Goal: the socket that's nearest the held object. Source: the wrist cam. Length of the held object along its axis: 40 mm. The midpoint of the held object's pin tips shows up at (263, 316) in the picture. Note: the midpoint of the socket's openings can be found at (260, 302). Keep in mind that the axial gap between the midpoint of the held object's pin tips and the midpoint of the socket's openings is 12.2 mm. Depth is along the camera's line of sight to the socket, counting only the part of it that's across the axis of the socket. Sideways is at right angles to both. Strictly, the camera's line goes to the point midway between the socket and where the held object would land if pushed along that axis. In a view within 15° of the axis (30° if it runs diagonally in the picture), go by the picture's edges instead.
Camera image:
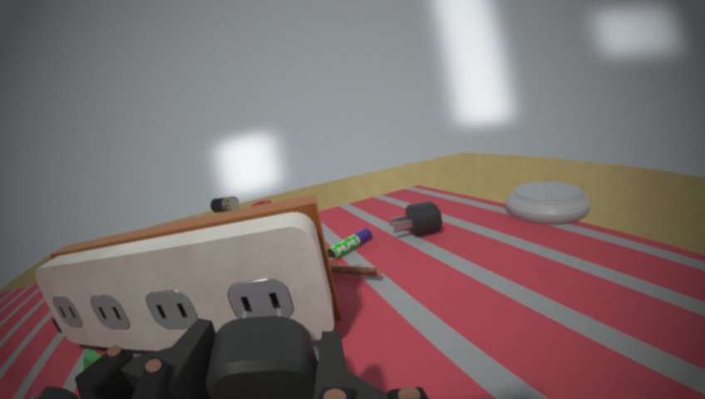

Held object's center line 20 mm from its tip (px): (263, 351)
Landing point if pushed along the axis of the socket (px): (267, 299)
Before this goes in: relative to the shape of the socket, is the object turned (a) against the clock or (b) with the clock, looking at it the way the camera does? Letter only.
b
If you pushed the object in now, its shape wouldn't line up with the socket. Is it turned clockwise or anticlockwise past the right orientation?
It's turned clockwise past it.
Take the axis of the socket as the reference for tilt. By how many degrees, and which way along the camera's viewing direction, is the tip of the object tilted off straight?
4.6° away from the camera
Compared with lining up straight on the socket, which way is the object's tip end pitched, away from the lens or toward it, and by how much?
Away from the lens, 4.6°
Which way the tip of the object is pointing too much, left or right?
It points too much to the left.
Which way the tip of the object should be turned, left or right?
It should be turned to the right.
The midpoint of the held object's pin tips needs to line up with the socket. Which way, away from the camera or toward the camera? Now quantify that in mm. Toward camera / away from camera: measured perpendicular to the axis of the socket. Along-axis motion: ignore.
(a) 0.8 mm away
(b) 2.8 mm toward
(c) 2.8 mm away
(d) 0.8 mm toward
c
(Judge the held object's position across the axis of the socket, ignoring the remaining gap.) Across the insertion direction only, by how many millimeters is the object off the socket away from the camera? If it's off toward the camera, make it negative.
-2.8 mm
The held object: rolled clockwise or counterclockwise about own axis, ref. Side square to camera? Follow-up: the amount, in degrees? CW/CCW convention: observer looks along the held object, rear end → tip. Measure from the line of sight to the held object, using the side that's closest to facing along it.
8.5 degrees counterclockwise
